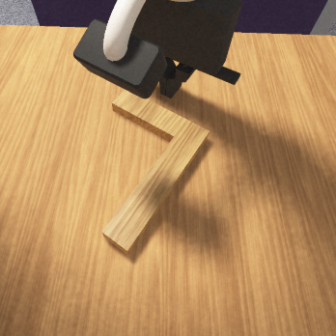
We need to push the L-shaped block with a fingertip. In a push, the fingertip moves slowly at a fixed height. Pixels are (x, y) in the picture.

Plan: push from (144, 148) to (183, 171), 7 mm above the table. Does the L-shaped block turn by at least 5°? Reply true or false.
false
